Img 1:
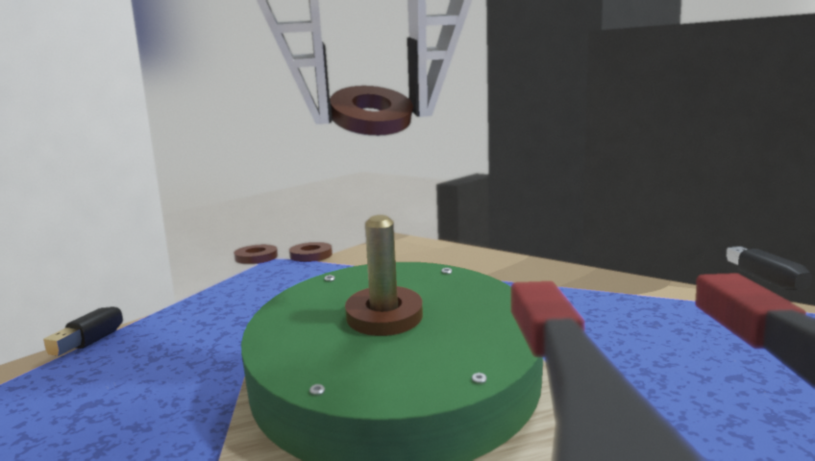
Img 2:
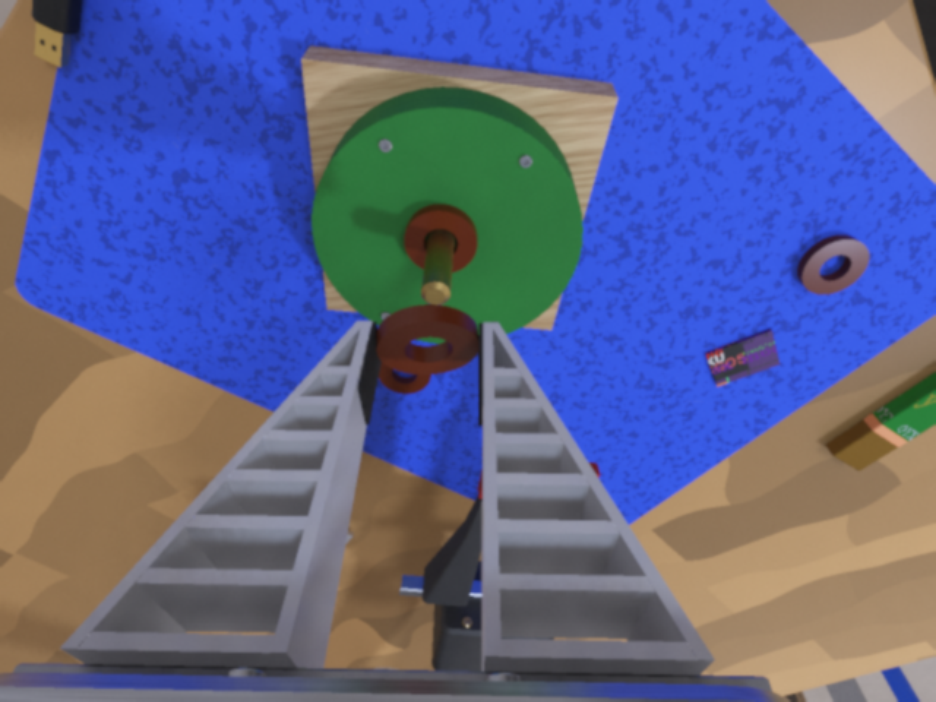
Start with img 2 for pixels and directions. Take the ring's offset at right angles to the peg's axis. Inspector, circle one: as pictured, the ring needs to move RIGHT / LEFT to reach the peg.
Right
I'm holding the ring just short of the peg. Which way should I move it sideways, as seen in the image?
Right.
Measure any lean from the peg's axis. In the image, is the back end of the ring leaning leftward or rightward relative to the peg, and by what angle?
Rightward, 8°
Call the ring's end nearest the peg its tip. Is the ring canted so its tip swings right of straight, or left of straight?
Left
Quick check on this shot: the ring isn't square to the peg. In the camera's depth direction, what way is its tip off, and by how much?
Toward the camera, 15°
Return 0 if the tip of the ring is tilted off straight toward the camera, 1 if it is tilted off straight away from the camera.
0
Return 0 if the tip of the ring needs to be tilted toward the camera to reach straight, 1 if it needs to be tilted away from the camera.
1
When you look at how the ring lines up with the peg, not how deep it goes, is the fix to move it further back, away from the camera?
Yes
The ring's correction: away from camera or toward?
Away from the camera.
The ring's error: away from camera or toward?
Toward the camera.
